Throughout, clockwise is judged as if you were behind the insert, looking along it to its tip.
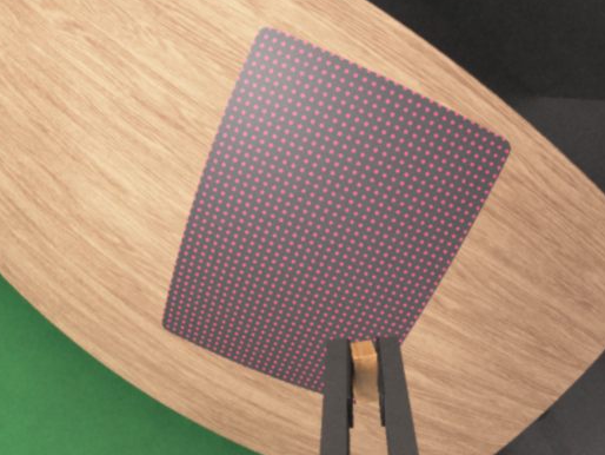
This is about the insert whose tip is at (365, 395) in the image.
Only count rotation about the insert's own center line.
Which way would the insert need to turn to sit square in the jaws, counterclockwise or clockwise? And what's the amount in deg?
Clockwise, 10°
